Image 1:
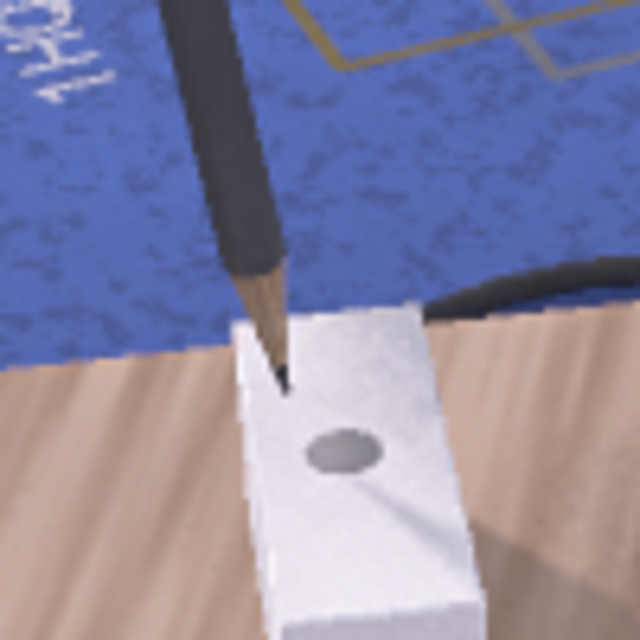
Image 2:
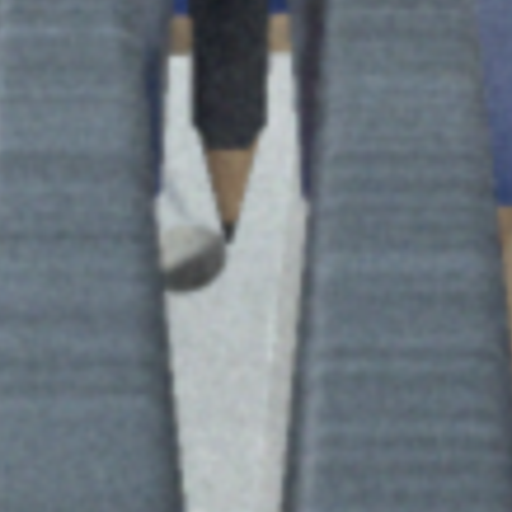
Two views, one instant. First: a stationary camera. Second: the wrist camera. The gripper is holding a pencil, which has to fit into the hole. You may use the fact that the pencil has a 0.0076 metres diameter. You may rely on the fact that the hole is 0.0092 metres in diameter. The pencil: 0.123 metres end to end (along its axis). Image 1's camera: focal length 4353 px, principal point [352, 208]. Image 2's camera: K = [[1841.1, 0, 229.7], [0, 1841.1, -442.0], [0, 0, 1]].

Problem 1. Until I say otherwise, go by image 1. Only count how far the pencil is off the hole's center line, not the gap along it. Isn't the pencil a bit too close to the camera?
No

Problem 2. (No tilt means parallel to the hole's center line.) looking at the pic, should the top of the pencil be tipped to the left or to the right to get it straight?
right

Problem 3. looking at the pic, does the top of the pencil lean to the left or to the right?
left

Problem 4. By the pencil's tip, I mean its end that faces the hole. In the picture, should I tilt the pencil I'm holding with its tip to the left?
Yes

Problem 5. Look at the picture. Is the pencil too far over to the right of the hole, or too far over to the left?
left

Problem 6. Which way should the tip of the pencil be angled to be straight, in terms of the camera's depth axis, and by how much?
Away from the camera, 3°
